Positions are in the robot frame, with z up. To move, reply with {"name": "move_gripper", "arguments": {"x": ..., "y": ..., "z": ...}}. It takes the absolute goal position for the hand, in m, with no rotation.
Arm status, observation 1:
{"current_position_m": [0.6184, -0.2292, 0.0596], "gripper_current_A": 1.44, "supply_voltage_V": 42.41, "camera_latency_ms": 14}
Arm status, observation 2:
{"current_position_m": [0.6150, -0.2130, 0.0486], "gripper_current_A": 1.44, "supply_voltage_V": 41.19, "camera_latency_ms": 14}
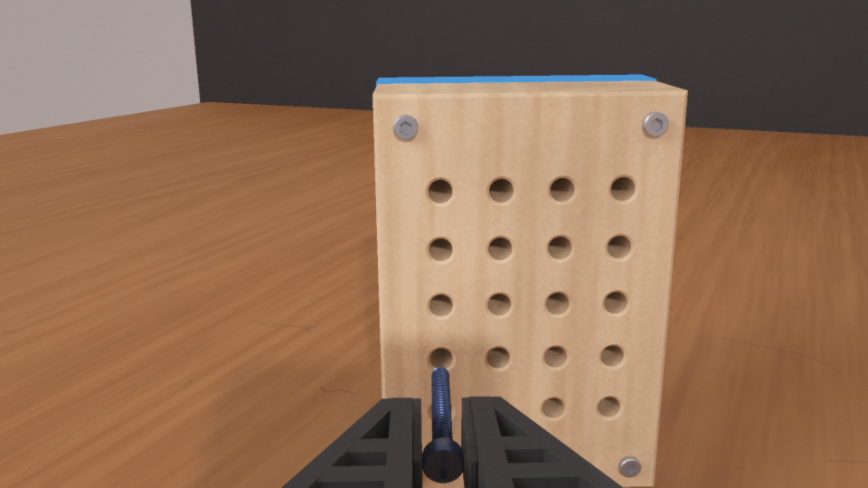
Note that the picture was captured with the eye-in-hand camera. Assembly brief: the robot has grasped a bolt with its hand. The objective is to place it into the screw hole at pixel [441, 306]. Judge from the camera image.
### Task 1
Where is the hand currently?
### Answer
[0.6150, -0.2130, 0.0486]

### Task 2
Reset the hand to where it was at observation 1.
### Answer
{"name": "move_gripper", "arguments": {"x": 0.6184, "y": -0.2292, "z": 0.0596}}

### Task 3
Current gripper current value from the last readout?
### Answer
1.44 A
